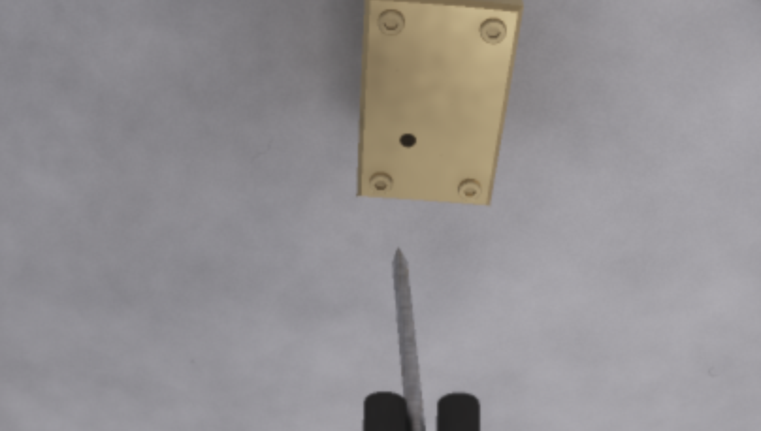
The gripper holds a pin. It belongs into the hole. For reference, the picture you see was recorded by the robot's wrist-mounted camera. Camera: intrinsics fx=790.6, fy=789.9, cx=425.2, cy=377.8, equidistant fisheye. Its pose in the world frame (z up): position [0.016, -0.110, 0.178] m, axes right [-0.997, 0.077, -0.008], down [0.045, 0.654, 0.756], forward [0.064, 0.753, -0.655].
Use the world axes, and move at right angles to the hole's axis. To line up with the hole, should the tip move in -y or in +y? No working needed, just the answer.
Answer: +y

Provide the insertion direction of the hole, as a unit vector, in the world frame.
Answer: [0.00, 0.00, -1.00]

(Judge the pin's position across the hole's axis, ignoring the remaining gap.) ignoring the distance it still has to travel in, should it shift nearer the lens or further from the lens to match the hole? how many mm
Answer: further from the lens, 3.3 mm

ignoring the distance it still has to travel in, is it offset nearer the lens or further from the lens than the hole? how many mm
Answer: nearer the lens, 3.3 mm

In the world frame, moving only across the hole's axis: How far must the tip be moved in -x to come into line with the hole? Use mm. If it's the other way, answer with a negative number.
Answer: 0.3

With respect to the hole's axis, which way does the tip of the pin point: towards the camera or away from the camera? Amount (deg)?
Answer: 0.5° away

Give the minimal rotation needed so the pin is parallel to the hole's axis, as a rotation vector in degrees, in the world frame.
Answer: [0, 5, 0]

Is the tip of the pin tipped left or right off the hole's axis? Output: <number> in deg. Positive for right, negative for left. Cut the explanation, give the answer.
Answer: -5.4

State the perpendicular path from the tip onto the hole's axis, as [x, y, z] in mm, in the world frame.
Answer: [-0.3, 3.3, 0.0]

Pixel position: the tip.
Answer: (398, 248)

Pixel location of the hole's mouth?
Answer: (407, 140)

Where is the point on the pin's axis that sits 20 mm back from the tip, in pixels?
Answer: (406, 329)

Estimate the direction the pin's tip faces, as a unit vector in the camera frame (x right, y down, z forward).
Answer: [-0.09, -0.75, 0.66]

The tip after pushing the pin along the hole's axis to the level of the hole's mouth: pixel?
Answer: (405, 127)
